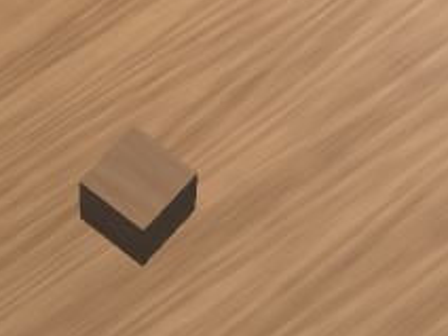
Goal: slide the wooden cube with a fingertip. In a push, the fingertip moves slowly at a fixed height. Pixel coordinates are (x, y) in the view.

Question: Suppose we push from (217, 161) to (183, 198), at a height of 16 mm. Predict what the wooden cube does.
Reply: It slides, and turns clockwise by about 25° (seen from above).
